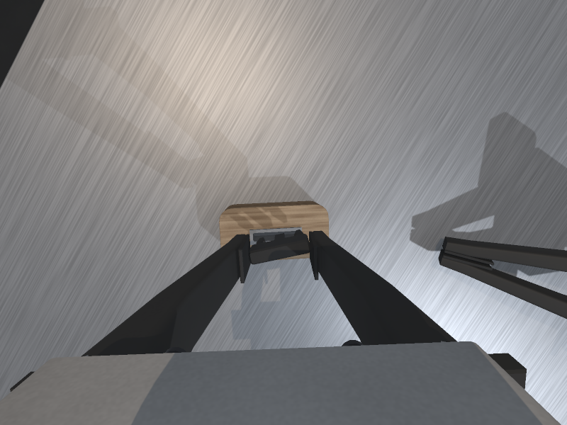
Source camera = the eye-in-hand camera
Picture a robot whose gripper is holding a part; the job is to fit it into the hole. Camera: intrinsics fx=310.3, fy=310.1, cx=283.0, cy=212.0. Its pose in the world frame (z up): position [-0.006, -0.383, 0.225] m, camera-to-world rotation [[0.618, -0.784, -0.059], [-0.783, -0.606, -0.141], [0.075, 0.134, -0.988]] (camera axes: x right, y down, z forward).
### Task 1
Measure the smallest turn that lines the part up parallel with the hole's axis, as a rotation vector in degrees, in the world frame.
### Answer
[2, 4, 0]

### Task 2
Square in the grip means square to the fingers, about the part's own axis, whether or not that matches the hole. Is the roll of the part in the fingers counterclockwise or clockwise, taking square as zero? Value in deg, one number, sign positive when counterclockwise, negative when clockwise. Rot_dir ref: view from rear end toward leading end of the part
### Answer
+10

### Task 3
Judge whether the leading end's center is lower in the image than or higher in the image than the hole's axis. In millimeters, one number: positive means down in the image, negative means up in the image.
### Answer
-1.0

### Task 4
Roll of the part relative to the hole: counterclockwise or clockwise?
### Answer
counterclockwise

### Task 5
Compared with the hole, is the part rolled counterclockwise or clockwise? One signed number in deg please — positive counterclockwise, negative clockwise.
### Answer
+10

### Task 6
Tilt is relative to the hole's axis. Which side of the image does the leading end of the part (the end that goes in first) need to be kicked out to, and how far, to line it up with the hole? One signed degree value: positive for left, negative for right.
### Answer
5°

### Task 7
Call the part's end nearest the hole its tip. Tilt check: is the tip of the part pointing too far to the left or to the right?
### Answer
right

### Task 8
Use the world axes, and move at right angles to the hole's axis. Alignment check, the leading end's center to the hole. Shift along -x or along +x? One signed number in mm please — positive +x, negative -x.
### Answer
-2.4

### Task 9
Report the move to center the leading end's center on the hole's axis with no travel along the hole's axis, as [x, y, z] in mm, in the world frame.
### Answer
[-2.4, 1.4, 0.0]

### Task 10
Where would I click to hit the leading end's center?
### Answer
(280, 237)

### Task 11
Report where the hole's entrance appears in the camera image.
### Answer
(276, 236)

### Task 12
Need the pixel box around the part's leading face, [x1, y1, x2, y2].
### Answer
[259, 229, 301, 245]

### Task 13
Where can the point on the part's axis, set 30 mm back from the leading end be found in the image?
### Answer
(279, 249)

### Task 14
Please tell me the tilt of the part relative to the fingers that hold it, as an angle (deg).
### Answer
0°

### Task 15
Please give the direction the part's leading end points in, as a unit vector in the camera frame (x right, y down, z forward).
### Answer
[0.01, -0.17, 0.99]

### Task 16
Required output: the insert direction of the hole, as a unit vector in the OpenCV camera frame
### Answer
[-0.08, -0.13, 0.99]

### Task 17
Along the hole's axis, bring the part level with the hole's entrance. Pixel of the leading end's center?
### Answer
(279, 234)
